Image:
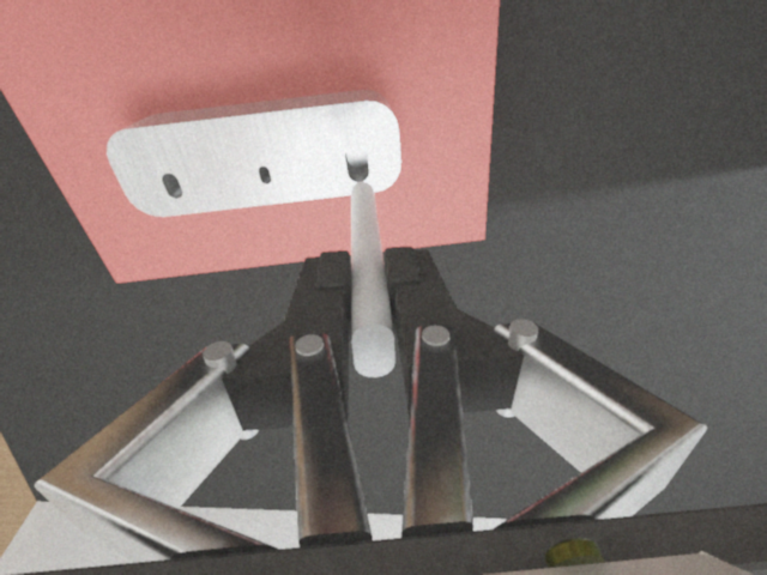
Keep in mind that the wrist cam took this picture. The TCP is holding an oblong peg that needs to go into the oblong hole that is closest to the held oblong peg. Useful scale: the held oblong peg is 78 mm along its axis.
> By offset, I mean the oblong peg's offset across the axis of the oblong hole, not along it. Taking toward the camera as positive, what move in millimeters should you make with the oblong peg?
3.5 mm
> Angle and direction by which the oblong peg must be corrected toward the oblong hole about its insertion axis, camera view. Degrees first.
3° counterclockwise
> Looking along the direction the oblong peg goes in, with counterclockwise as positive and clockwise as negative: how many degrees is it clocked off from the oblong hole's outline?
-3°
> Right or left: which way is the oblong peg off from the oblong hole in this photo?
It's off to the right.
